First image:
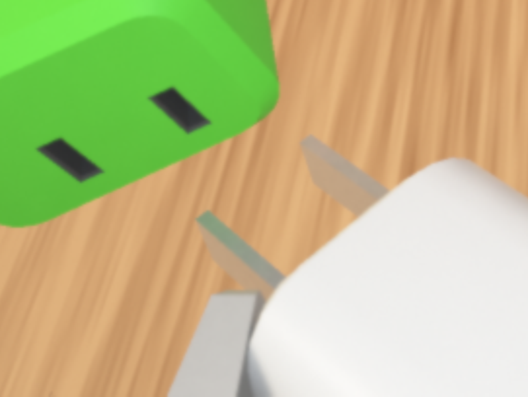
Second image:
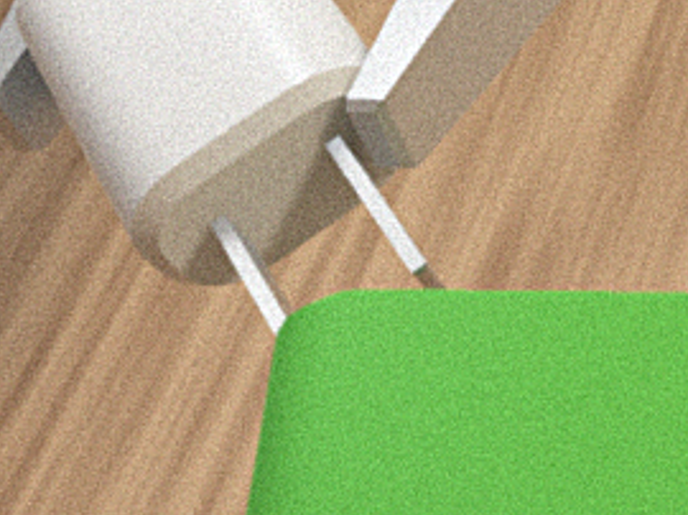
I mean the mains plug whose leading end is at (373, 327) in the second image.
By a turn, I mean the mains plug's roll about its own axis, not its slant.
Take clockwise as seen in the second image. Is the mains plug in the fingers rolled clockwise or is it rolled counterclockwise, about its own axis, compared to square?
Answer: clockwise
